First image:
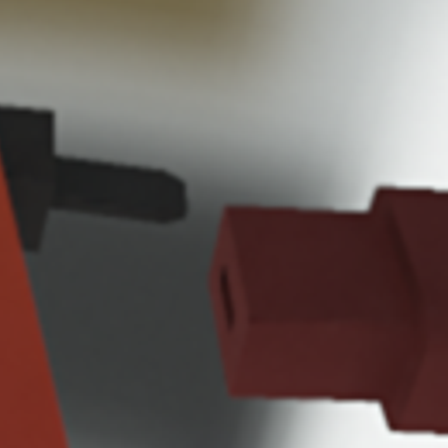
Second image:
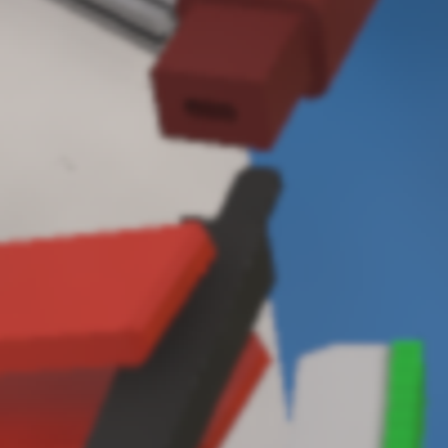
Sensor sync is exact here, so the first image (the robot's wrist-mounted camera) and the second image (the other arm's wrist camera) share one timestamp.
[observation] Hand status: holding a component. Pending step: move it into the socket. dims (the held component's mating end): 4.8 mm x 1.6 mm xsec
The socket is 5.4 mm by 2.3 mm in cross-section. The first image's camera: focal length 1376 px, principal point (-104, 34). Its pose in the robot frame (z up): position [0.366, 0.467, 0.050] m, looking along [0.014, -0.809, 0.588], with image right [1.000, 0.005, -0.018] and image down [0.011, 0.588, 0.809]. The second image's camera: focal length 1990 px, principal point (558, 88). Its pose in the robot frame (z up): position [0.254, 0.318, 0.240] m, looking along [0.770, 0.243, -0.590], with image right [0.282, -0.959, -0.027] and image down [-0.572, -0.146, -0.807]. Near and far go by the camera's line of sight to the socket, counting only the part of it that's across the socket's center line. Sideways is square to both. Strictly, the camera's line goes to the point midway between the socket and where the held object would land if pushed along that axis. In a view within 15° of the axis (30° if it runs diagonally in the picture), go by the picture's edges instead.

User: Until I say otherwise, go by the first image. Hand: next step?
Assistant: Swing the component's rear end 5° down in the image and 2° farther from the camera, pivoting on its leading end. Move the component 7.2 mm down in the image and 1.5 mm closer to the camera. Then slide it straight in.

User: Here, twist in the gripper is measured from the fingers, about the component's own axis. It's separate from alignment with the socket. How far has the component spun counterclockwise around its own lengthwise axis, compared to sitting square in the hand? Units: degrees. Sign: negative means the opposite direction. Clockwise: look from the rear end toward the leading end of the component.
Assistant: -20
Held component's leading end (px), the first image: (184, 199)
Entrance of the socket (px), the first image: (227, 298)
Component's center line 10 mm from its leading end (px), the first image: (53, 181)
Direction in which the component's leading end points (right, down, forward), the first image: [0.99, 0.13, -0.01]
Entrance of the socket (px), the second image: (210, 110)
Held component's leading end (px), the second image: (264, 170)
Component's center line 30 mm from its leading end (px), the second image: (157, 410)
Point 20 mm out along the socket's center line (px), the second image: (128, 243)
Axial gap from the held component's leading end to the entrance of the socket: 2.9 mm
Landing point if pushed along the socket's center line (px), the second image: (274, 151)
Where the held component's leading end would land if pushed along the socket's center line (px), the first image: (223, 201)

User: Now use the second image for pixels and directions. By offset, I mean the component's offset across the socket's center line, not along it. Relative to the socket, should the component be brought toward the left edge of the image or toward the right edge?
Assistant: It should be brought toward the left edge.
